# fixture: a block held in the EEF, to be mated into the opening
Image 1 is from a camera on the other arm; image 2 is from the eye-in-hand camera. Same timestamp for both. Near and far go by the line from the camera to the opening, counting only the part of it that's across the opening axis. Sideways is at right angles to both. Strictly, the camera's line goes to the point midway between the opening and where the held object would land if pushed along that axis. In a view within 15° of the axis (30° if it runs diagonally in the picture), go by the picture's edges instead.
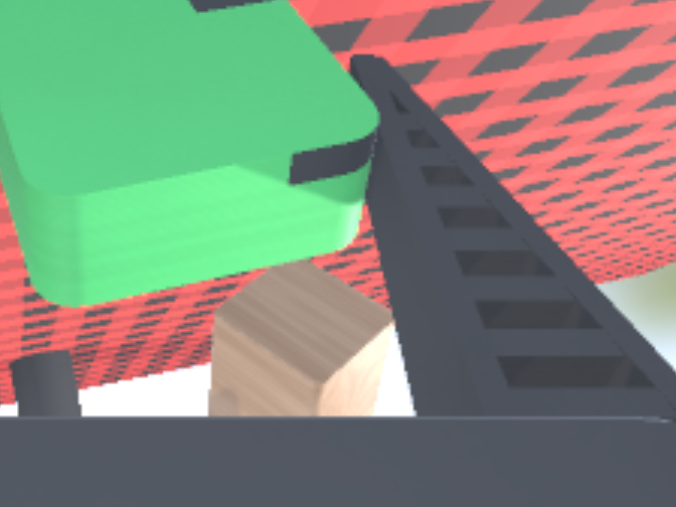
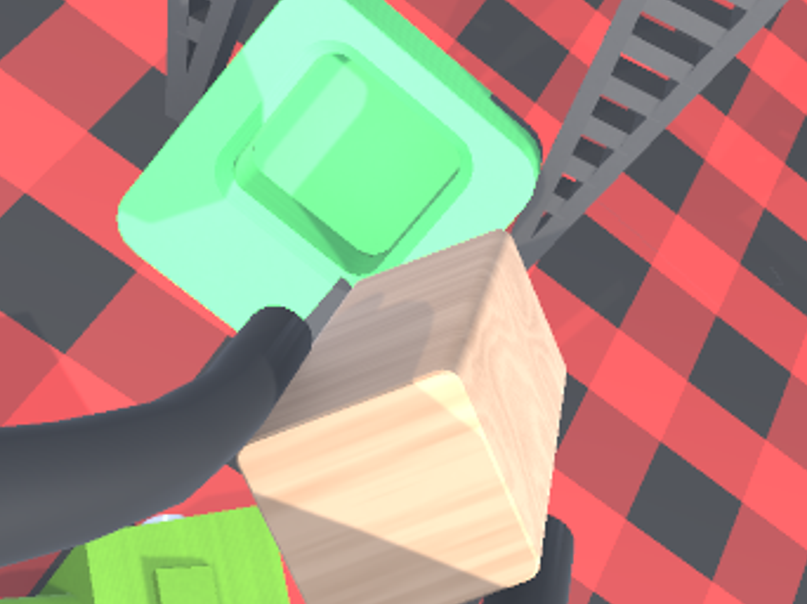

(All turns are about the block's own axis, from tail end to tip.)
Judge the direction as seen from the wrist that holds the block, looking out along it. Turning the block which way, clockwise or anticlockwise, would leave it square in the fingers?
Anticlockwise
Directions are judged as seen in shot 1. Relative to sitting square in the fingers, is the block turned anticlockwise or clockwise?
Anticlockwise
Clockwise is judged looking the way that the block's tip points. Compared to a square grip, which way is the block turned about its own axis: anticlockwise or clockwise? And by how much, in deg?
Clockwise, 28.0°
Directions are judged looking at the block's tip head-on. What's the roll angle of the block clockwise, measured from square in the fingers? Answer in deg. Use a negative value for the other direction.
-28.0
